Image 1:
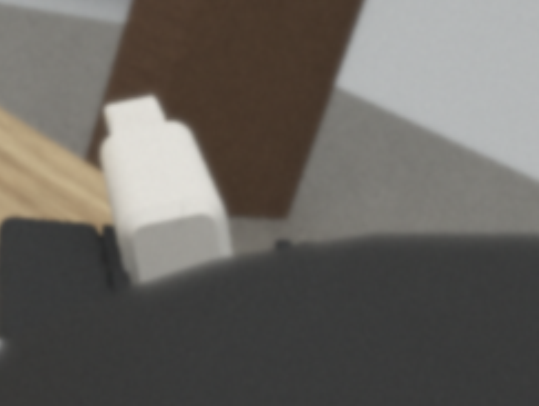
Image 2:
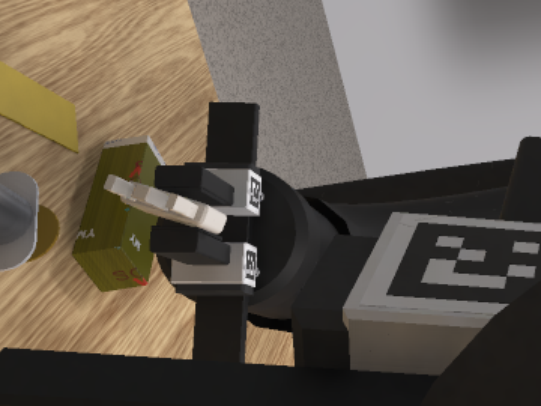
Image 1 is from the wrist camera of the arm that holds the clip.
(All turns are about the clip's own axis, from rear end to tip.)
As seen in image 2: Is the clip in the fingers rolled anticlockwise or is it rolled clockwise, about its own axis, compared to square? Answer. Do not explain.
clockwise
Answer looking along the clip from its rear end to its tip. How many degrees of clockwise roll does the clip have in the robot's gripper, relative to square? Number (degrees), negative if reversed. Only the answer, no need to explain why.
-17
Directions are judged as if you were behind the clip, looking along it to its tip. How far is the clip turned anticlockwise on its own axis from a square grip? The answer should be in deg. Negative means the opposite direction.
17
